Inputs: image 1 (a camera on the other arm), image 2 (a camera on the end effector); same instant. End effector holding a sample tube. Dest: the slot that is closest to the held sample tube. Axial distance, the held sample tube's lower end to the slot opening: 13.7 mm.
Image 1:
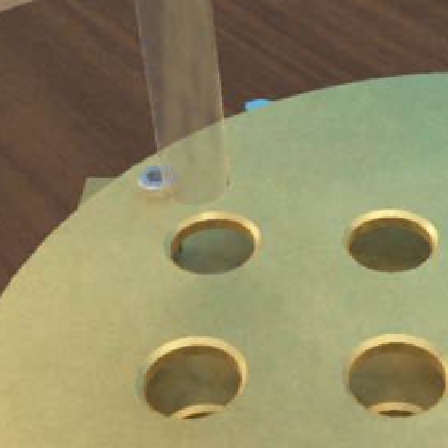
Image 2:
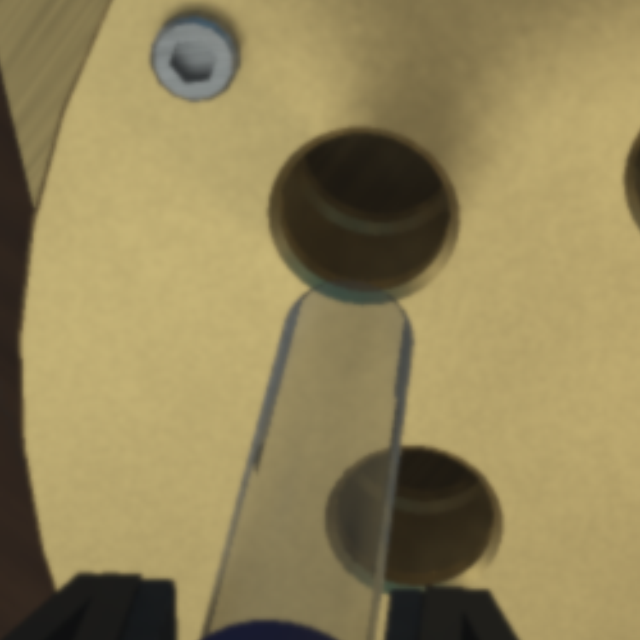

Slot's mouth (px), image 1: (212, 242)
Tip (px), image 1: (197, 186)
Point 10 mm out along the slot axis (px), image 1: (206, 191)
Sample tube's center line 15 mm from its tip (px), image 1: (186, 100)
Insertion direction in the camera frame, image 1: [0.01, 0.79, 0.62]
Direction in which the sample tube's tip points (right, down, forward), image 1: [0.01, 0.79, 0.62]
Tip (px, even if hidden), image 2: (349, 334)
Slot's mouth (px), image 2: (363, 217)
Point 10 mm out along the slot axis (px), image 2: (353, 269)
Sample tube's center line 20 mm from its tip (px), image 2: (322, 469)
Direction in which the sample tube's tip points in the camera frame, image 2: [0.03, -0.44, 0.90]
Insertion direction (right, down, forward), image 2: [0.03, -0.44, 0.90]
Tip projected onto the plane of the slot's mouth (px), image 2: (364, 259)
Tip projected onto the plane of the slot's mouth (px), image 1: (206, 257)
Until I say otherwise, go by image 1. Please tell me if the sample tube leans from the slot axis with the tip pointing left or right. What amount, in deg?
0 degrees
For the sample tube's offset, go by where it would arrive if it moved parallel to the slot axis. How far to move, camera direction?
3.4 mm away from the camera.
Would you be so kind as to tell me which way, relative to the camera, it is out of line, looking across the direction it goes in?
Toward the camera
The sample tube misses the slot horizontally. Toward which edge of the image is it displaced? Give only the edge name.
left
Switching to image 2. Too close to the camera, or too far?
Too far.
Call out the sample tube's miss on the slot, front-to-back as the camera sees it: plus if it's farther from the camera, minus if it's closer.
+3.5 mm
